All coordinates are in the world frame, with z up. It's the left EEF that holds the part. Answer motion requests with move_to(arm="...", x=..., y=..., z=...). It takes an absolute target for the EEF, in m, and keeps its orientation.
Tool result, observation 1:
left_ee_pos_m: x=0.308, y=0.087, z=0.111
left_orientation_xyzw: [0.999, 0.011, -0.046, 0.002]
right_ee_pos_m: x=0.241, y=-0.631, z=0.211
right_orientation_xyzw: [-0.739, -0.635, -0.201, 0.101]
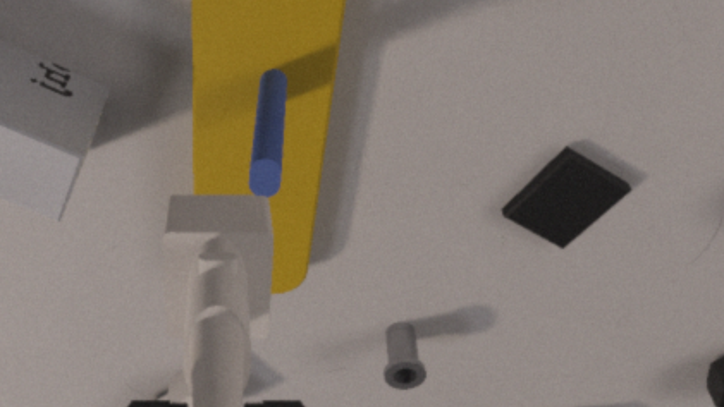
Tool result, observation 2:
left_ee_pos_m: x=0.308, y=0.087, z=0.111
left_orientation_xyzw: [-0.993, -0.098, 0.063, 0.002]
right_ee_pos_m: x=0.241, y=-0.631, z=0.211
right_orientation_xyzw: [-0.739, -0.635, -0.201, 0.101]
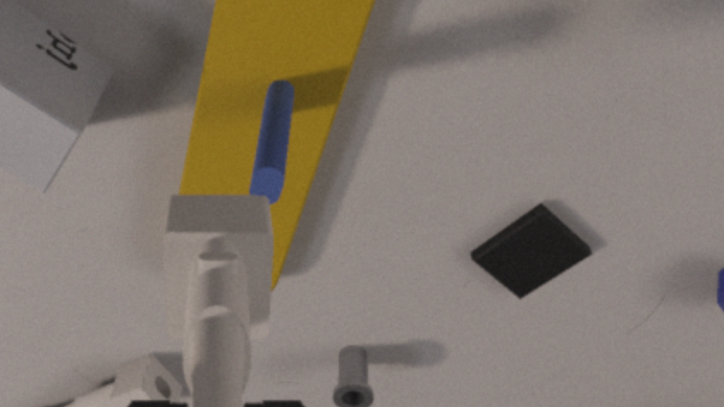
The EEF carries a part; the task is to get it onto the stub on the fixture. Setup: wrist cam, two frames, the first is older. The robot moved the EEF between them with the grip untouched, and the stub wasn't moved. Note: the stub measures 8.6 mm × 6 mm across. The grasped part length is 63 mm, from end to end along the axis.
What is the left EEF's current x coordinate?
0.308 m
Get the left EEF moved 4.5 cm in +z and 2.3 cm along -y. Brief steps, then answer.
Now at x=0.308, y=0.087, z=0.111
Move by x=0.000, y=-0.023, z=0.045
x: 0.308 + 0.000 = 0.308
y: 0.087 - 0.023 = 0.064
z: 0.111 + 0.045 = 0.156
=> move_to(arm="left", x=0.308, y=0.064, z=0.156)
